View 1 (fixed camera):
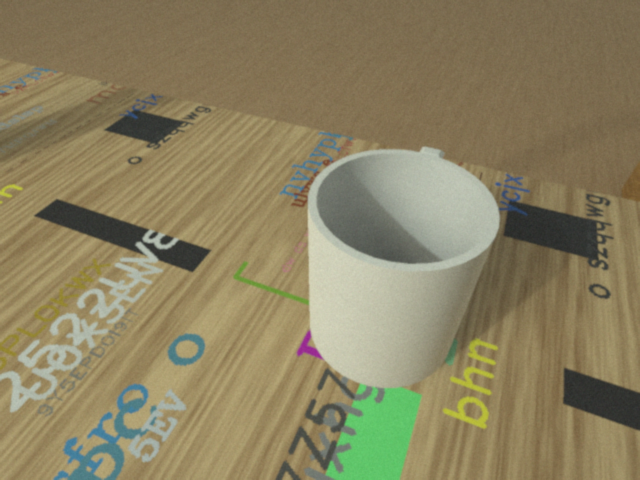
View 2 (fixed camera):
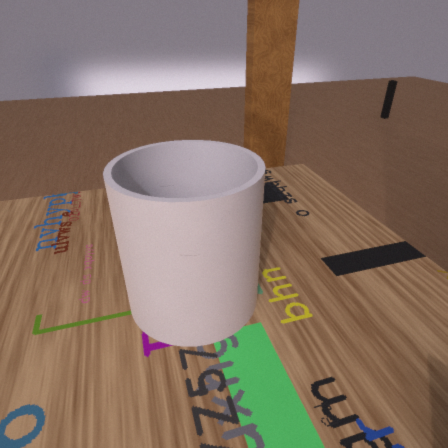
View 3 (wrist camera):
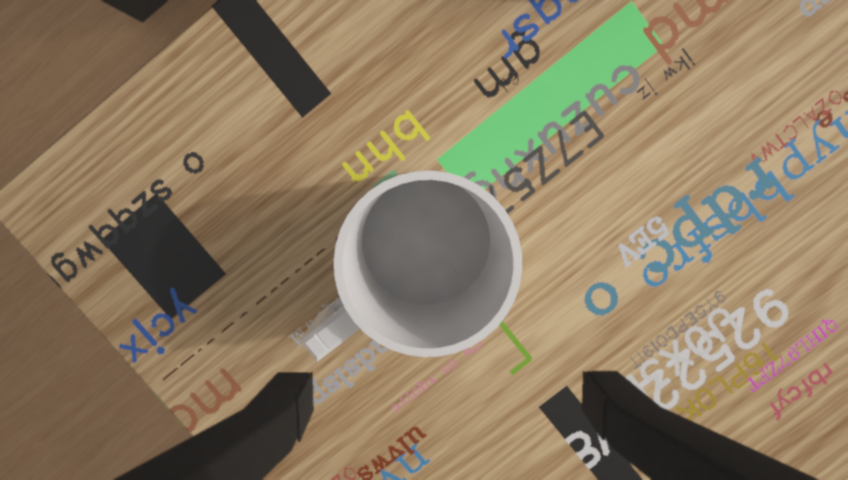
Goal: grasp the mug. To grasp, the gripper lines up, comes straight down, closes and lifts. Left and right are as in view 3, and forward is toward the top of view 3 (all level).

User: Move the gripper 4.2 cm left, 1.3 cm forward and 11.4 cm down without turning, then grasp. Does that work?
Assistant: Yes

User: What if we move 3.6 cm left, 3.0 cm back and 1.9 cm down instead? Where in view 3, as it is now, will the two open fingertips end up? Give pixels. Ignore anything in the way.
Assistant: [206, 463] and [442, 462]

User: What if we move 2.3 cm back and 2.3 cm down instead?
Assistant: [328, 434] and [559, 433]

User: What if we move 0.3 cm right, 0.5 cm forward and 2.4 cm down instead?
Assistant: [338, 346] and [571, 345]

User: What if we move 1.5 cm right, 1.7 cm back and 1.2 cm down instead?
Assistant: [375, 431] and [621, 430]

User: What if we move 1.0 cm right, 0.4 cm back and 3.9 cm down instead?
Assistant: [366, 359] and [581, 358]

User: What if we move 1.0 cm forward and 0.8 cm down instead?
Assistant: [318, 346] and [574, 345]

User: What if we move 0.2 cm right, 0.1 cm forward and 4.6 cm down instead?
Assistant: [344, 339] and [552, 339]
